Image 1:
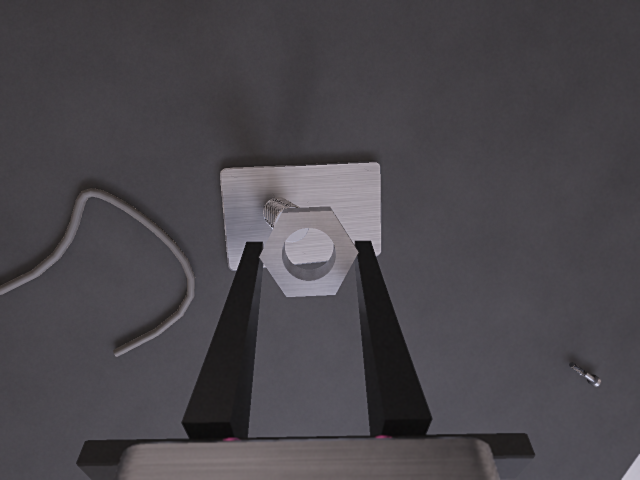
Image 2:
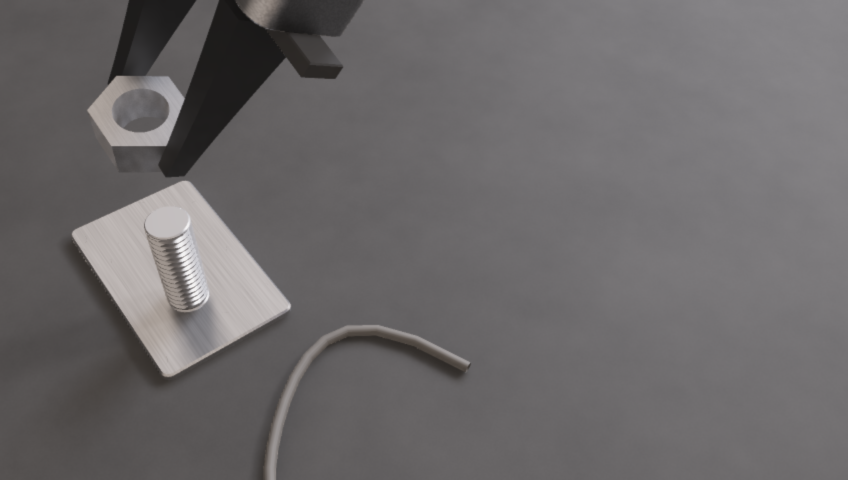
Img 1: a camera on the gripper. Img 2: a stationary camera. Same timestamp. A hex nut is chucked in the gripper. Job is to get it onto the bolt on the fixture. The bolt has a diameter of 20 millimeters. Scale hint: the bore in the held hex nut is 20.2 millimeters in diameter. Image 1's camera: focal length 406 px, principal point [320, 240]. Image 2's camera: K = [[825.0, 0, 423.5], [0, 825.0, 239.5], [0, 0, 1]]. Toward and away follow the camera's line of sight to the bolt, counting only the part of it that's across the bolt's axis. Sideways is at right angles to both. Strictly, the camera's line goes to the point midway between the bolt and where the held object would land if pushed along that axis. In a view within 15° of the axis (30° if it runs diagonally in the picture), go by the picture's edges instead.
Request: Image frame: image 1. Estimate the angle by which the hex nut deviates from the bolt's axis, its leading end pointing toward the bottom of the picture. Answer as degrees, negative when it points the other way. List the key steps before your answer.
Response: Leading end at [309, 245]
10 mm back along its center line: [309, 250]
If it were straight, that would be at [314, 251]
The difference has a component of 0.4 px toward the top of the picture
At about 2.5 px/mm, that's 0.4 / 2.5 = 0.2 mm
Its back end leans asin(0.2 / 10) = 1° that way, so its leading end points toward the bottom of the picture
So: +1

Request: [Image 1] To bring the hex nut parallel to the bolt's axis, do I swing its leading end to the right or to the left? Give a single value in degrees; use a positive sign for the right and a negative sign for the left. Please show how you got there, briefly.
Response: Leading end at [309, 245]
10 mm back along its center line: [309, 250]
If it were straight, that would be at [314, 251]
The difference has a component of 5.6 px to the left
At about 2.51 px/mm, that's 5.6 / 2.51 = 2.2 mm
Its back end leans asin(2.2 / 10) = 13° that way, so its leading end points to the right
So: -13

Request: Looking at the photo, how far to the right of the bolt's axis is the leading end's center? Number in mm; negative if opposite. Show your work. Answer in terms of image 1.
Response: Leading end at [309, 245], bolt at [292, 224]
Gap along the axis ≈ 48.7 mm
Pushed straight on, it lands at [289, 227]
Its miss has a component of 3.2 px to the left
Scale that way ≈ 1.87 px/mm
Offset = 3.2 / 1.87 = 1.7 mm
So: -1.7

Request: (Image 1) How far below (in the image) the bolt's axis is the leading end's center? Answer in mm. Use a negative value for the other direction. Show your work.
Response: Leading end at [309, 245], bolt at [292, 224]
Gap along the axis ≈ 48.7 mm
Pushed straight on, it lands at [289, 227]
Its miss has a component of 2.4 px toward the bottom of the picture
Scale that way ≈ 1.87 px/mm
Offset = 2.4 / 1.87 = 1.3 mm
So: +1.3
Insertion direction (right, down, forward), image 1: [-0.24, -0.19, 0.95]
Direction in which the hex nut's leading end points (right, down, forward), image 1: [-0.02, -0.18, 0.98]
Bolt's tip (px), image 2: [166, 221]
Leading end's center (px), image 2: [147, 137]
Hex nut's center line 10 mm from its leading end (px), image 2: [143, 121]
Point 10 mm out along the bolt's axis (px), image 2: [162, 205]
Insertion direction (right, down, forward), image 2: [-0.04, 0.65, 0.76]
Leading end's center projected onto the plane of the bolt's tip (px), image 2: [171, 223]
